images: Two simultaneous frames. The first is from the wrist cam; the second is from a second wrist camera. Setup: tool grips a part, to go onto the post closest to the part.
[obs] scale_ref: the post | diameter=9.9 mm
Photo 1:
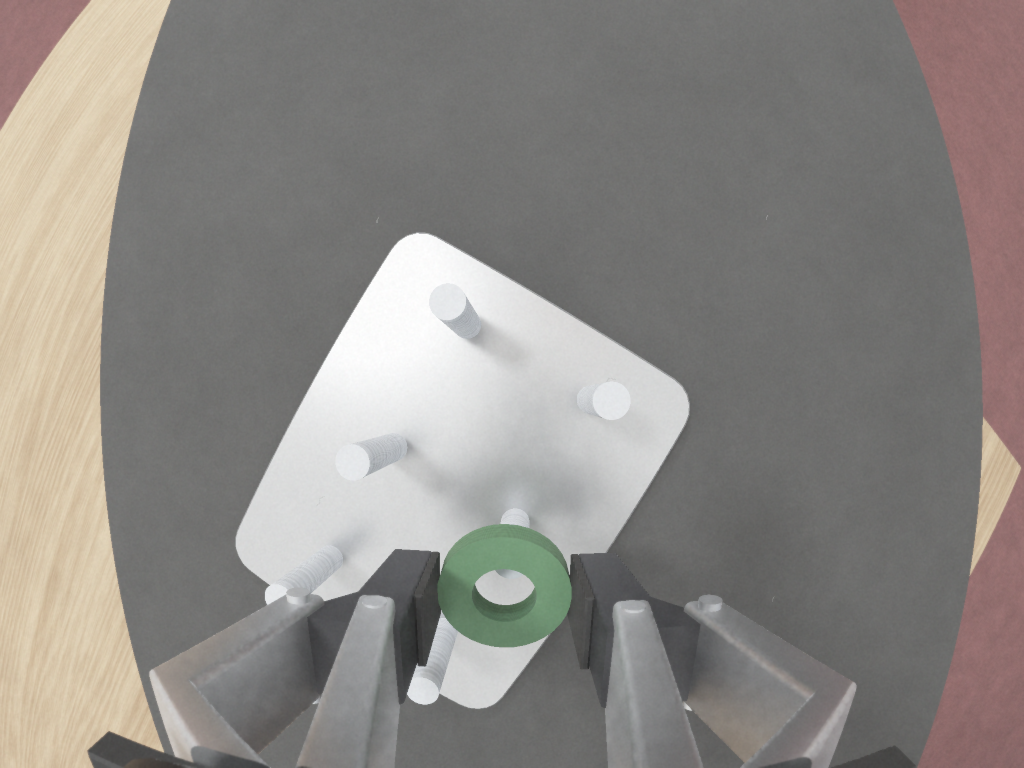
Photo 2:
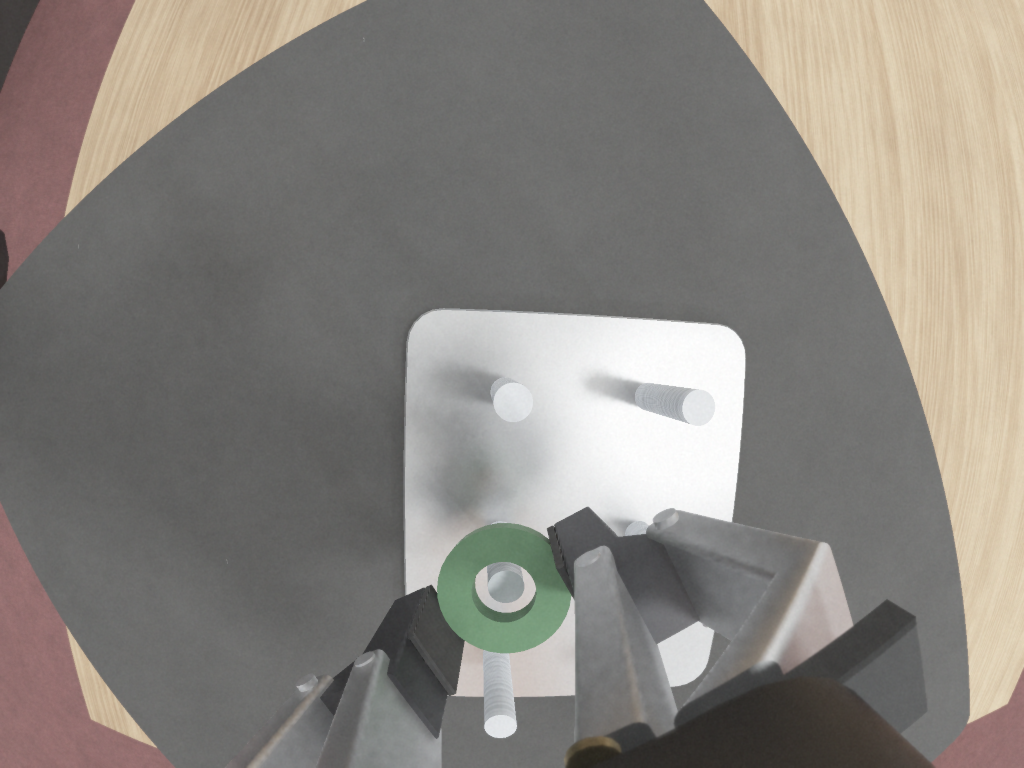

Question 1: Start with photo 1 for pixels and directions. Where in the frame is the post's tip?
(511, 561)
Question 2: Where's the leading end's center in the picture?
(505, 580)
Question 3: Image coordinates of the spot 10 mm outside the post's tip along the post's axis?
(509, 574)
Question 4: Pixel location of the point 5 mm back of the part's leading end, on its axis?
(504, 590)
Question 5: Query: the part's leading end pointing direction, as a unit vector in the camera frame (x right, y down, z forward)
[0.02, -0.17, 0.99]
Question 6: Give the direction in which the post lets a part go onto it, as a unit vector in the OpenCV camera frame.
[0.03, 0.02, 1.00]
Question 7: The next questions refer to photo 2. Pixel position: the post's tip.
(506, 587)
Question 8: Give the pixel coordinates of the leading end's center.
(505, 584)
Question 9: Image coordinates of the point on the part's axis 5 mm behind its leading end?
(504, 589)
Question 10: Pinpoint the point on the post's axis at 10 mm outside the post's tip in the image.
(508, 603)
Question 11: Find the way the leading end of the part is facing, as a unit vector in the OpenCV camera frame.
[0.05, 0.12, 0.99]
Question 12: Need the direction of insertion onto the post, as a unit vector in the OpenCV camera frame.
[-0.06, -0.04, 1.00]
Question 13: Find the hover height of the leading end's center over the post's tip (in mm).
6 mm
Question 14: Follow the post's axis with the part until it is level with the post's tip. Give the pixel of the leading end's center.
(504, 575)
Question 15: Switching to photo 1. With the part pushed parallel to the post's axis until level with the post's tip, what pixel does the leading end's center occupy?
(506, 572)
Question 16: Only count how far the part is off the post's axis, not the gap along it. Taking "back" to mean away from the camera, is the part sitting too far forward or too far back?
too far back
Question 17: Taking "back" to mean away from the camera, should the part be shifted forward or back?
forward
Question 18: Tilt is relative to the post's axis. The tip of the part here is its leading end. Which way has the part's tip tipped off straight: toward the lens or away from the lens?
Toward the lens, by 11°.
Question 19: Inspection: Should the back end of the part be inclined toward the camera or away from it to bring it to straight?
The back end should be inclined 11° toward the camera.
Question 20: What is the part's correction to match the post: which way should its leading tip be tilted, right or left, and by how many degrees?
Right, 2 degrees
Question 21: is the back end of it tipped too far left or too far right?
right
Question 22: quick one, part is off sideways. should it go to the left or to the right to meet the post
to the right
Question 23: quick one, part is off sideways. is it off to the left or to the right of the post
to the left
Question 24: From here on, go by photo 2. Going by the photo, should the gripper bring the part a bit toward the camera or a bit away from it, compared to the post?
A bit away from the camera, 3 mm.
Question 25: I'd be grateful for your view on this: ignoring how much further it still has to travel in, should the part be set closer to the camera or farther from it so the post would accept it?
farther
